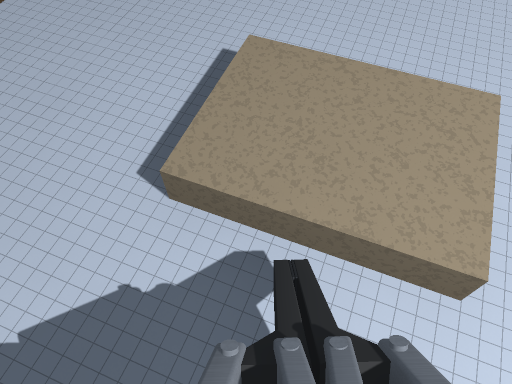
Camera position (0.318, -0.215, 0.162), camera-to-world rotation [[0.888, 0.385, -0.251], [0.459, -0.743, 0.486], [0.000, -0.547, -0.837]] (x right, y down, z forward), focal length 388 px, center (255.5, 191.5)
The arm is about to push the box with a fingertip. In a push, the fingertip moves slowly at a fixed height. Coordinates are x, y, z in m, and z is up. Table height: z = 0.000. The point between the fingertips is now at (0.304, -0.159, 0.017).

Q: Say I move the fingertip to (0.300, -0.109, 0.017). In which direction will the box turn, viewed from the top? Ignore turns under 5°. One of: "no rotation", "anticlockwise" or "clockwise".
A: no rotation

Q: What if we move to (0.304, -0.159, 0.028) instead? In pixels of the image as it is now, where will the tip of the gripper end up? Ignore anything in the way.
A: (293, 264)

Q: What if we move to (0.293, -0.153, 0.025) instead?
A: (273, 242)

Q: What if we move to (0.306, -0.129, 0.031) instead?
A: (329, 201)
